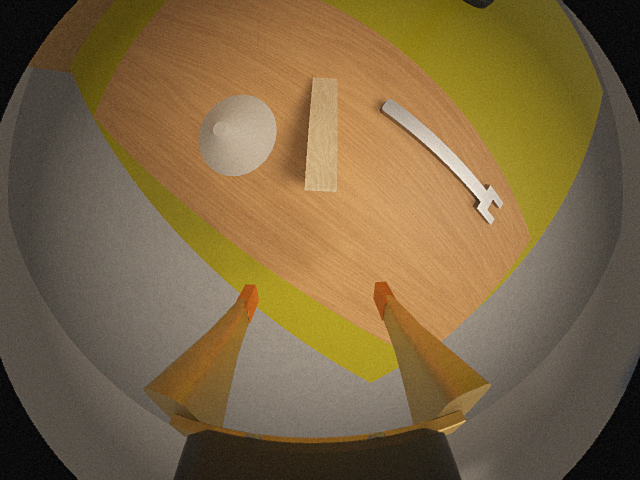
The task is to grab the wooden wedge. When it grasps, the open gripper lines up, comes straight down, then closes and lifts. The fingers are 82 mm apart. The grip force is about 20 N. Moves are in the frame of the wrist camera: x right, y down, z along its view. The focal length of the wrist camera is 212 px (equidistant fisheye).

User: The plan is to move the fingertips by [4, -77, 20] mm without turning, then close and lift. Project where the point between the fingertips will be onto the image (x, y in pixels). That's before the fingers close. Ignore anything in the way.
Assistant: [320, 188]

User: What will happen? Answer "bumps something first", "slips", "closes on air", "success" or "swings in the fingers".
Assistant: success

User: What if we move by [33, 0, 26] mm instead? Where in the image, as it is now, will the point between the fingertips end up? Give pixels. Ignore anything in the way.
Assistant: [357, 284]

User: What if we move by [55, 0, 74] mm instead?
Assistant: [369, 274]

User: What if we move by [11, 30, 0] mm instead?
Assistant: [330, 332]

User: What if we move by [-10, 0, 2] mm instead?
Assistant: [302, 292]

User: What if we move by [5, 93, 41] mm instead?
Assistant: [321, 369]

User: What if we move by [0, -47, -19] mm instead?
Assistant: [314, 222]

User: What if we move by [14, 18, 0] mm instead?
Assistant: [334, 316]

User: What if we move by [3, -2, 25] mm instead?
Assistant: [319, 282]
